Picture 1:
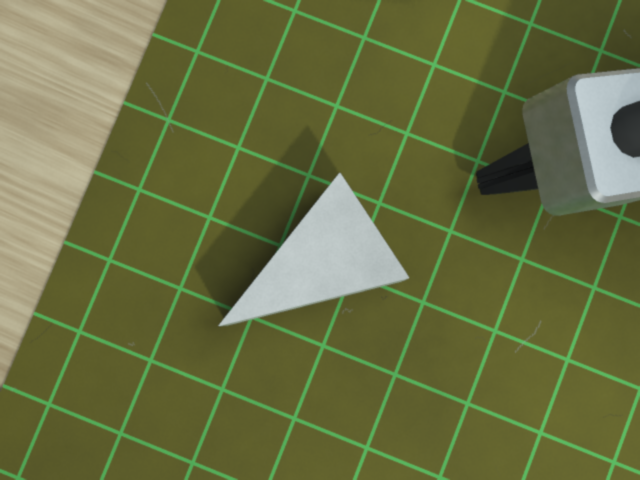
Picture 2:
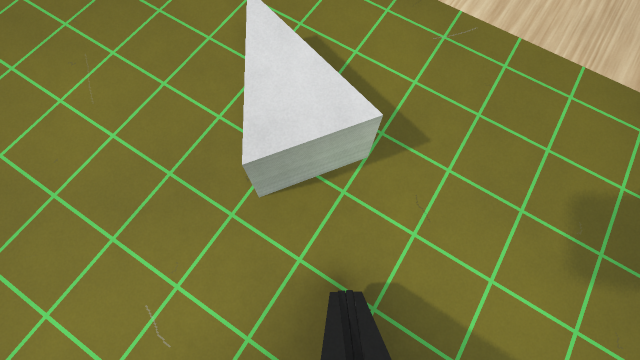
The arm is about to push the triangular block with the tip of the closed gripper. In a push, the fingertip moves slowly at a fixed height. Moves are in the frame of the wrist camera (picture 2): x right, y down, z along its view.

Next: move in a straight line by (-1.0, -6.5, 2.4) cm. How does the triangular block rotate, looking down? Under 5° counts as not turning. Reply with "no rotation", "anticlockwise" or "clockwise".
anticlockwise

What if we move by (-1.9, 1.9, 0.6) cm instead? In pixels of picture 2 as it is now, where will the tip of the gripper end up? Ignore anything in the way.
(288, 348)

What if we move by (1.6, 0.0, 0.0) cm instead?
(393, 301)
